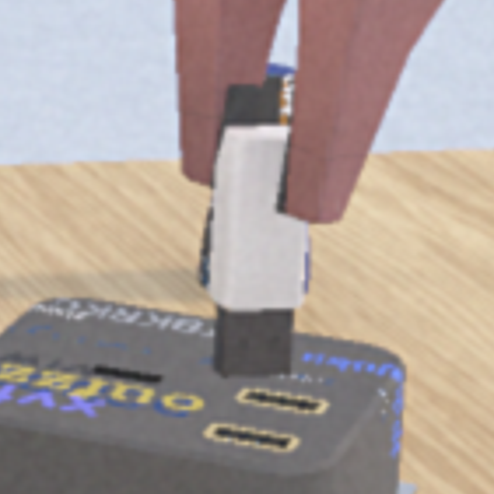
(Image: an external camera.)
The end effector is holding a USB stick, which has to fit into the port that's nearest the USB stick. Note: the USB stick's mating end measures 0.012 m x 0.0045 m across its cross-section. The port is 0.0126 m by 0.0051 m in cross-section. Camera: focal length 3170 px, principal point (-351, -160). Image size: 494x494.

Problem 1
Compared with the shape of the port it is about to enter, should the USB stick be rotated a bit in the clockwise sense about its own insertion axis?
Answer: Yes
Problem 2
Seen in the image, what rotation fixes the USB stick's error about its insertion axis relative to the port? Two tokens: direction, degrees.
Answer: clockwise 36
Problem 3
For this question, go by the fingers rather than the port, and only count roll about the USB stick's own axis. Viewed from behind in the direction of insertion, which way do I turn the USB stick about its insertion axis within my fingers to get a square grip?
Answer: Anticlockwise
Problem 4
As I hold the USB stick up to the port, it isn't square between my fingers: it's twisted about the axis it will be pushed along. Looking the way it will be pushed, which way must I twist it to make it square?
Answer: Counterclockwise
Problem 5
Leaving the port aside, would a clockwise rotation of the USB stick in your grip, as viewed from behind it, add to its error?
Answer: Yes
